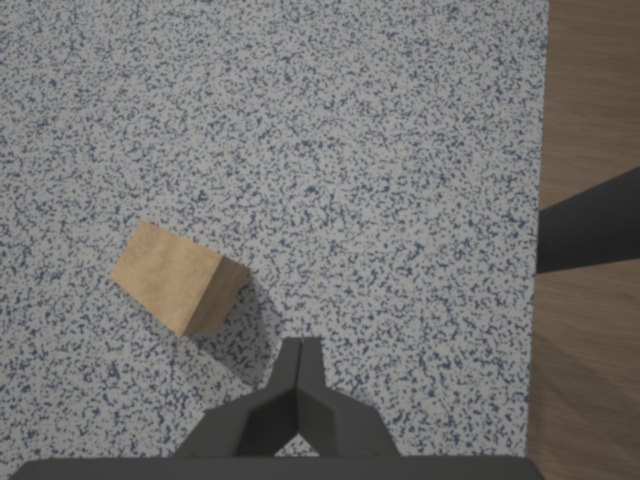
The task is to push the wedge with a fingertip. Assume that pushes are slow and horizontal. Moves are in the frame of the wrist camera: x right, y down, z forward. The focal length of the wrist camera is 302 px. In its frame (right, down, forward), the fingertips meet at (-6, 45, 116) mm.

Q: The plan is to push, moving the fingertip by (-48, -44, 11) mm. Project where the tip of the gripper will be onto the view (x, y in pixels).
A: (189, 242)

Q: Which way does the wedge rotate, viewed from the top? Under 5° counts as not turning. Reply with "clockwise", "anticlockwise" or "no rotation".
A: anticlockwise

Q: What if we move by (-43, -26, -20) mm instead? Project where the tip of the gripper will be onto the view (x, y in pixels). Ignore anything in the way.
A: (165, 301)

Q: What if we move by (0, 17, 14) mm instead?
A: (305, 384)

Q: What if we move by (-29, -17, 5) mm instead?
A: (232, 311)

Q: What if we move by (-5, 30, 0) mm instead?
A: (289, 437)

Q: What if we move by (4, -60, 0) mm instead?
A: (313, 201)

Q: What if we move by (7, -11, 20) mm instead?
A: (320, 316)
